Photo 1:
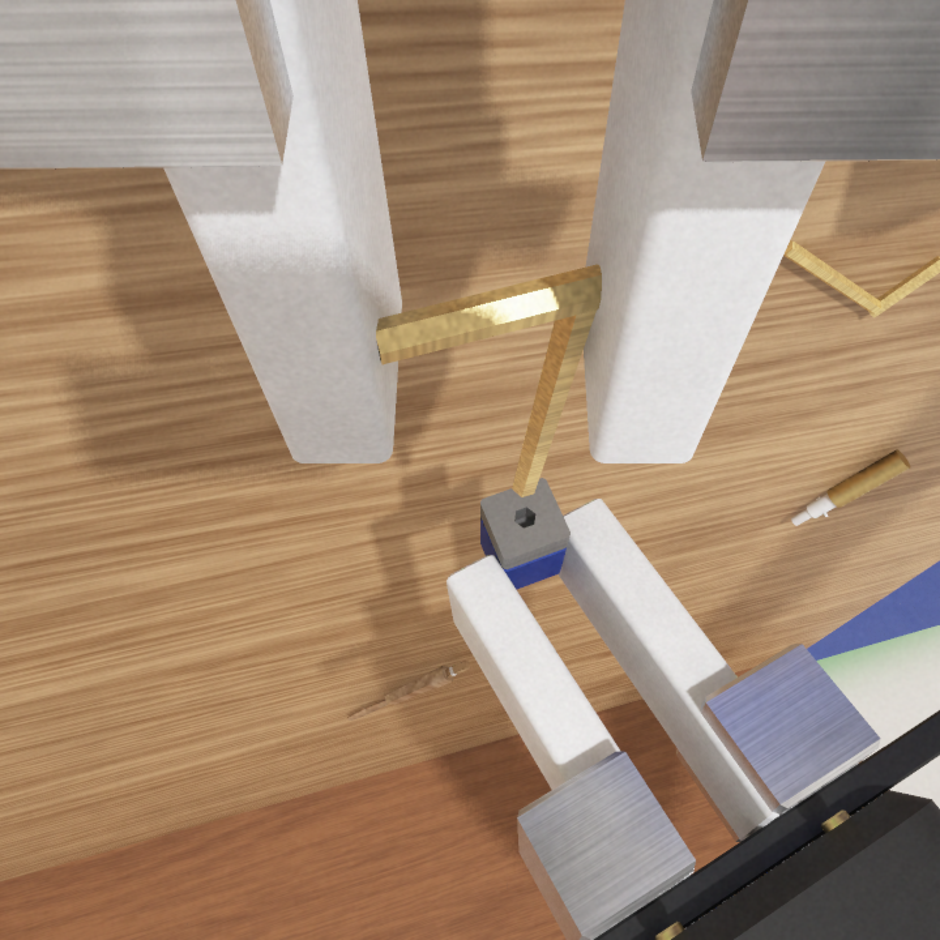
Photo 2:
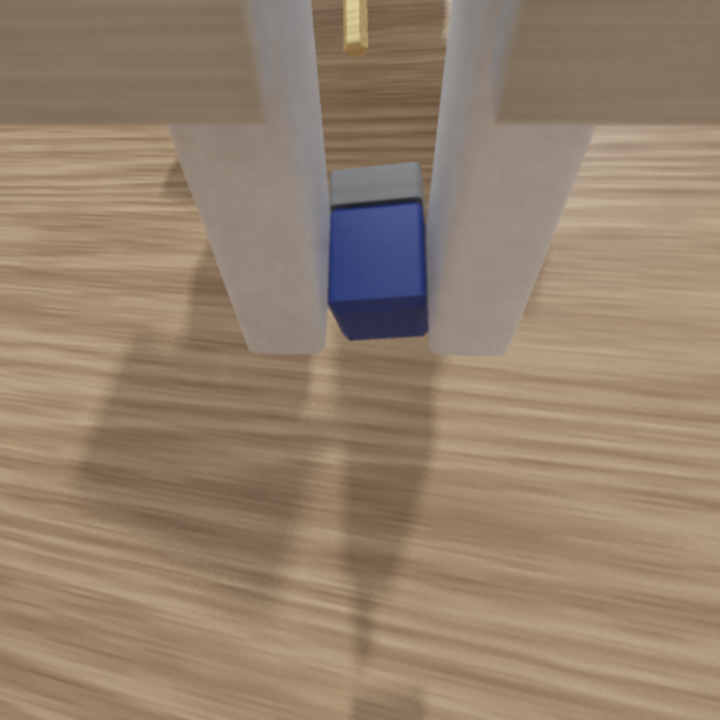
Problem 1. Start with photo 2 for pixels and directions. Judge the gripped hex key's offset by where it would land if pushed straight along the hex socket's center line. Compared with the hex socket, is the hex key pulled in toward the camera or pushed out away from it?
Pulled in
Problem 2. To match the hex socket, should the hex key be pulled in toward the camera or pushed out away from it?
Pushed out
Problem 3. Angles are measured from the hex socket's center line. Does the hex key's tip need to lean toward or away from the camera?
It needs to lean toward the camera.
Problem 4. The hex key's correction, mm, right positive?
4 mm
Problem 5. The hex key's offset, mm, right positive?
-4 mm
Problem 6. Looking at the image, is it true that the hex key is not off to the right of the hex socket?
Yes
